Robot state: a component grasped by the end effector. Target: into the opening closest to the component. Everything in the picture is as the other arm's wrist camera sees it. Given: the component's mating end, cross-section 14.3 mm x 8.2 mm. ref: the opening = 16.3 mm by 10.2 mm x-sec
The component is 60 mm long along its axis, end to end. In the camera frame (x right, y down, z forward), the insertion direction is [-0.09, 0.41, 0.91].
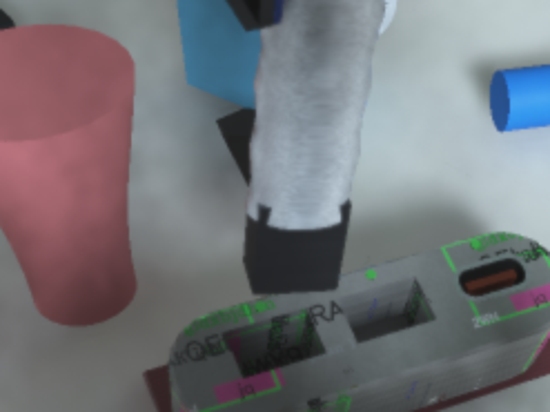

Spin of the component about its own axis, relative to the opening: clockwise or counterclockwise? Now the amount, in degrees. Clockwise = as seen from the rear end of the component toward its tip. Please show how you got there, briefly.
Across its tip, its midline runs from [249, 280] to [329, 275]
Matched to the opening, that would run from [251, 284] to [326, 271]
So it's rolled about 10° clockwise
=> Clockwise, 10°
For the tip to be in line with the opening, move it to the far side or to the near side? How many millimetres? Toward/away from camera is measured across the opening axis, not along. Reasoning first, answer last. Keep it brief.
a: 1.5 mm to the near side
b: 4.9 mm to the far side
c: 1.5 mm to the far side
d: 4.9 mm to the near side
Tip at [289, 277], opening at [275, 342]
Gap along the axis ≈ 19.4 mm
Pushed straight in, it lands at [282, 336]
Its miss has a component of 7.1 px to the far side
Scale that way ≈ 4.75 px/mm
Offset = 7.1 / 4.75 = 1.5 mm
=> a
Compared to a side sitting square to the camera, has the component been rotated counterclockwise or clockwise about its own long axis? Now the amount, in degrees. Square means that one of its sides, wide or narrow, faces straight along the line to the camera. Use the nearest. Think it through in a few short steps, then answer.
Across its tip, its midline runs from [249, 280] to [329, 275]
Square to the camera, that would run from [248, 272] to [330, 283]
So it's rolled about 17° counterclockwise
=> Counterclockwise, 17°
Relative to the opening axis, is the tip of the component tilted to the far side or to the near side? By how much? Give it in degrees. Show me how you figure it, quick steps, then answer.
If it were straight, the component would be seen about 33° from end-on
It's seen about 52° from end-on
Its rear end leans 52 - 33 = 19° to the far side, so its tip points to the near side
=> Near side, 19°
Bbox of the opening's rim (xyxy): [223, 307, 327, 378]
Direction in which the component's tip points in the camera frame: [-0.11, 0.67, 0.73]
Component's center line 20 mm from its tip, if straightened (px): [298, 202]
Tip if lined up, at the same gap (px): [282, 284]
